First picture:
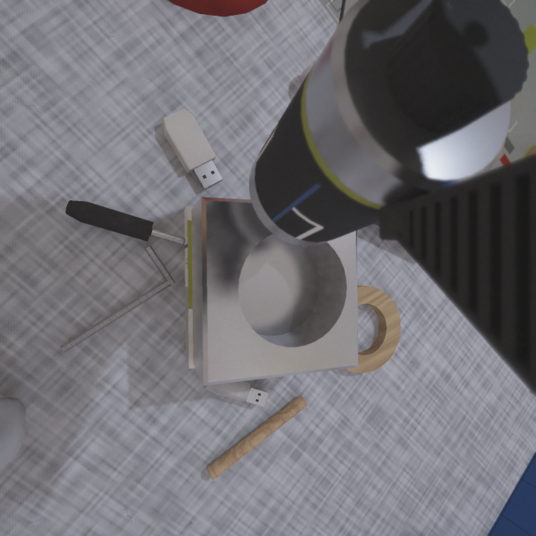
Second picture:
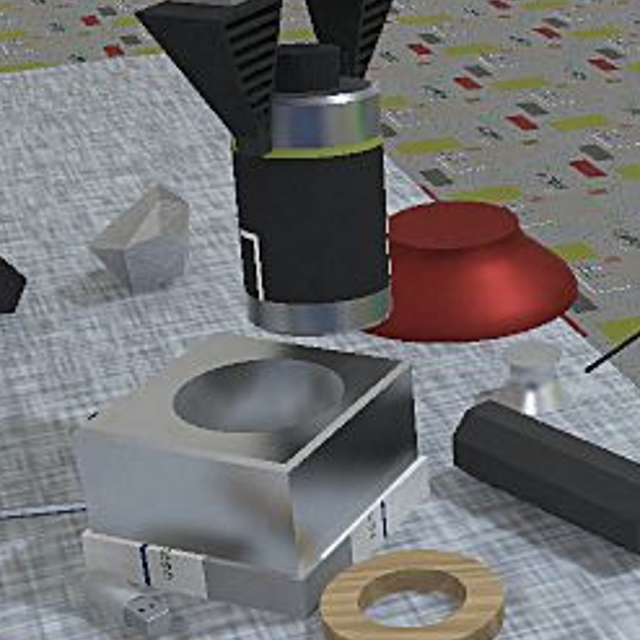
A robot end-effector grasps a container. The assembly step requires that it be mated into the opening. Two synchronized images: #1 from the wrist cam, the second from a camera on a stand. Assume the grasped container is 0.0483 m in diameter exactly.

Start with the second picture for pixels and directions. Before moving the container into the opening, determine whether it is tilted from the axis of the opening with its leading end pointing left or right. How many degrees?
left, 1°
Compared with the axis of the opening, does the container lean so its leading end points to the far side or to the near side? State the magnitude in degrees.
near side, 6°
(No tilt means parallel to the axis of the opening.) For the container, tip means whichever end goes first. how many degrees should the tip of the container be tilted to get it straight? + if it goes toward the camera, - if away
-6°
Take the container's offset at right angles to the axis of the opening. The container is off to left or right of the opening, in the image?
Right
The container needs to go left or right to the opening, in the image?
Left
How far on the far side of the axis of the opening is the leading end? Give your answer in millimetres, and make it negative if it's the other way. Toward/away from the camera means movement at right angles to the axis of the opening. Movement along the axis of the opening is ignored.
+35.6
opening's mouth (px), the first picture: (295, 288)
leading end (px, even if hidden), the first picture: (302, 191)
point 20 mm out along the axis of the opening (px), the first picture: (315, 291)
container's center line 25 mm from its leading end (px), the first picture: (328, 169)
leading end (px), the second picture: (320, 316)
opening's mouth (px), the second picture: (258, 394)
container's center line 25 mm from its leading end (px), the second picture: (315, 244)
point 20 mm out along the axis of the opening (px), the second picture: (251, 336)
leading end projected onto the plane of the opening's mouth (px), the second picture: (323, 342)
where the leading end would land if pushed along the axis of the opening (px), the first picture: (293, 195)
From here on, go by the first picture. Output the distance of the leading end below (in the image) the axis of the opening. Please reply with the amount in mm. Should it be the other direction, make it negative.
-41.7
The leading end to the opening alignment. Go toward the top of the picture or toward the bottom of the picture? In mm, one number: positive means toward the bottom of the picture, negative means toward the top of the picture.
+41.7
